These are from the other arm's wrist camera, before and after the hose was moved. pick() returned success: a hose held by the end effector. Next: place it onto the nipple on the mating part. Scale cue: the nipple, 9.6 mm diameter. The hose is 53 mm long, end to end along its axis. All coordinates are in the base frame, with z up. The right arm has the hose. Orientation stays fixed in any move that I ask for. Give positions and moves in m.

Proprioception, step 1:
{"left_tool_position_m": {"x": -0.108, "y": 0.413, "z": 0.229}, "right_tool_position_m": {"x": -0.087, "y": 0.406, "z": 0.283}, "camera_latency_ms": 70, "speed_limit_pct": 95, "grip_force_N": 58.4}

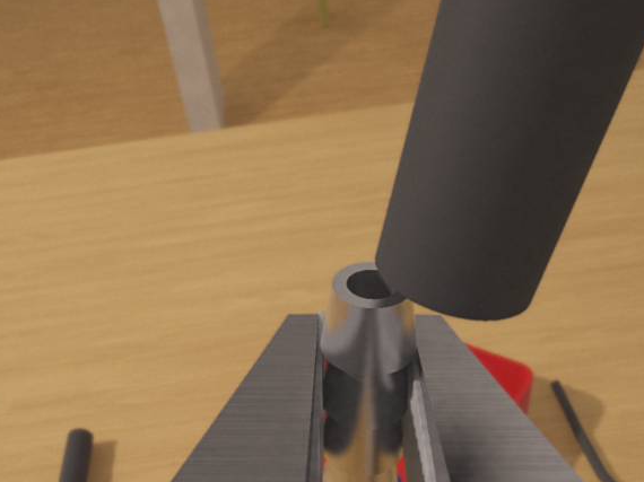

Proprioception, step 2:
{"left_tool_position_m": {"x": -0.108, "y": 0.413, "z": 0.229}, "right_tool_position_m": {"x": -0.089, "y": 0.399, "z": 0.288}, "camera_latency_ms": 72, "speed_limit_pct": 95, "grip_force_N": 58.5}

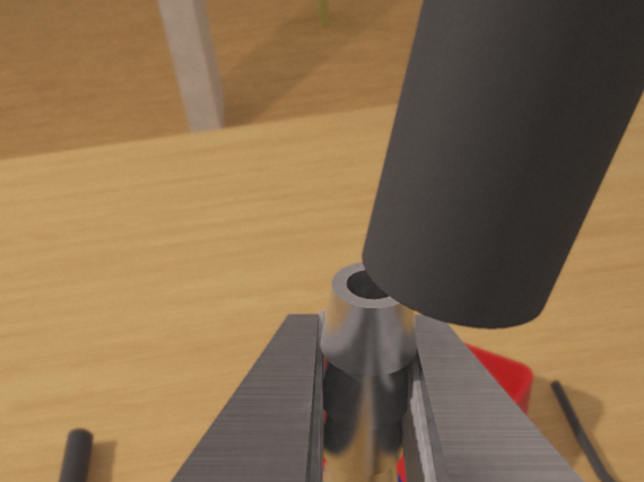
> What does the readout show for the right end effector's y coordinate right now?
0.399 m

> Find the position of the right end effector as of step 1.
{"x": -0.087, "y": 0.406, "z": 0.283}

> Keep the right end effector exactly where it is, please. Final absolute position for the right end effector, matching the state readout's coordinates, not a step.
{"x": -0.089, "y": 0.399, "z": 0.288}
